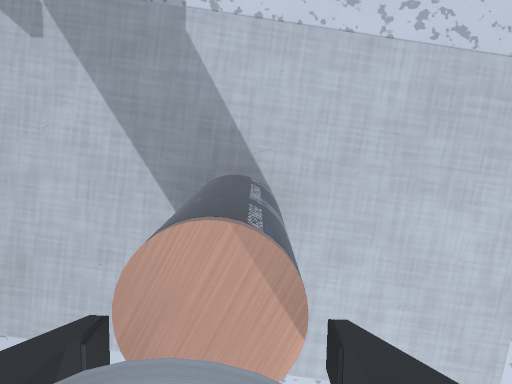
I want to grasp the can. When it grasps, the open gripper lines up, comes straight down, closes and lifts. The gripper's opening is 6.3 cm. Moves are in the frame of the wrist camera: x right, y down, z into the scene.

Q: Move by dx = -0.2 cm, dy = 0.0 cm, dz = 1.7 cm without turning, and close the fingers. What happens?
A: It's held firmly, and lifts cleanly.

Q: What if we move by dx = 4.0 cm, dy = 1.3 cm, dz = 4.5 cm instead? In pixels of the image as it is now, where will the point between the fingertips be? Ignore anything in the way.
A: (330, 334)

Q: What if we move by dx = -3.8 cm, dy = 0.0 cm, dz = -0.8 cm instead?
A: (76, 352)

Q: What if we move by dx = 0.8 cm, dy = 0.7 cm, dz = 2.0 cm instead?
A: (247, 341)
